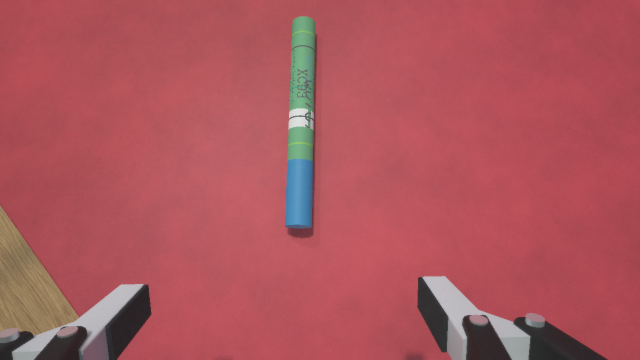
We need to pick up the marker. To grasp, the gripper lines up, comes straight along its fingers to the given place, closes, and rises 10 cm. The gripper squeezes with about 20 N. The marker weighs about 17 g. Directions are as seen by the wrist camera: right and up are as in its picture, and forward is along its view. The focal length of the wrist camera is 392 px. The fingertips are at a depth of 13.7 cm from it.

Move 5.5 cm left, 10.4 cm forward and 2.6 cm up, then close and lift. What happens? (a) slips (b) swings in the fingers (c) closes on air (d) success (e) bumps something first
e
